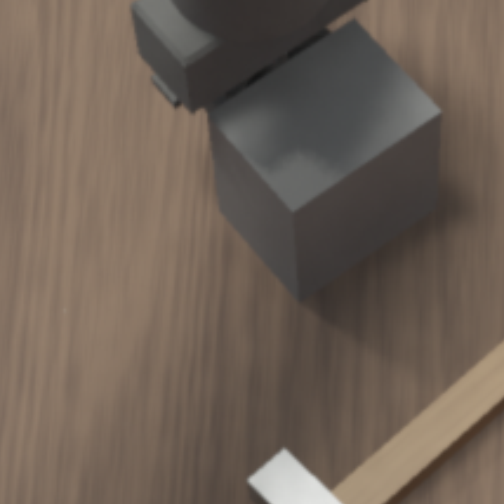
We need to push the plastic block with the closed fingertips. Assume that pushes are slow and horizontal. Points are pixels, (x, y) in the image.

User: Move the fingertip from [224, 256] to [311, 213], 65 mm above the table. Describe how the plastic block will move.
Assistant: It slides, and turns counterclockwise by about 15° (seen from above).

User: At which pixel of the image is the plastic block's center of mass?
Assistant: [326, 163]

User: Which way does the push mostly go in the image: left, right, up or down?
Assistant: right
